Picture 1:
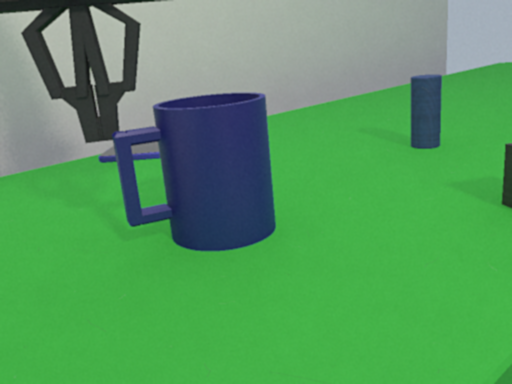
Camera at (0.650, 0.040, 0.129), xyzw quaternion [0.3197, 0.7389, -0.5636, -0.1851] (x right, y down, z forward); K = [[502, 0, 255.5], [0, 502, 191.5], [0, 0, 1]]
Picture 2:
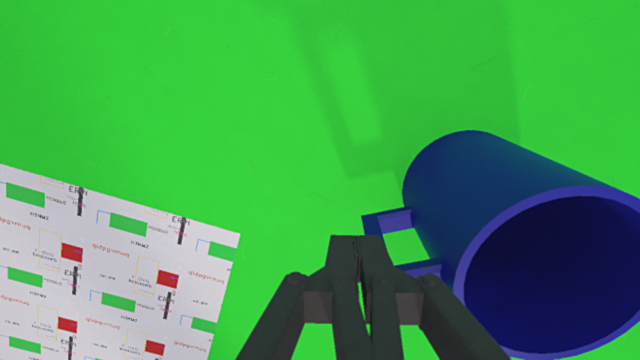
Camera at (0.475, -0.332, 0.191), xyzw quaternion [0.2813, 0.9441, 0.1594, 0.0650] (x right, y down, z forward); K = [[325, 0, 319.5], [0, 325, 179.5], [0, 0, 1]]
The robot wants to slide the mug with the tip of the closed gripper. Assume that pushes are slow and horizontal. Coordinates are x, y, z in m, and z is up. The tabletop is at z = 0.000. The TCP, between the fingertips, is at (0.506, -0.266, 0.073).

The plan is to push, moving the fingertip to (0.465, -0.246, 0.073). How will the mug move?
It slides, and turns clockwise by about 10° (seen from above).

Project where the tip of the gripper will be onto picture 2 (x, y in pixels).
(468, 236)

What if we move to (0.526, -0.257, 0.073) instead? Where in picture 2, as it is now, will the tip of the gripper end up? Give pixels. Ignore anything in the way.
(326, 284)

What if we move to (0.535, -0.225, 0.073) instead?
(348, 341)

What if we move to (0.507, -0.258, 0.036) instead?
(356, 223)

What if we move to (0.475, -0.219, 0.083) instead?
(483, 309)

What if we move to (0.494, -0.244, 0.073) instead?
(406, 272)

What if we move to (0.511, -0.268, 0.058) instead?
(340, 231)

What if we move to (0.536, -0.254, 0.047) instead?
(314, 265)

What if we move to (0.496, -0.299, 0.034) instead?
(332, 146)
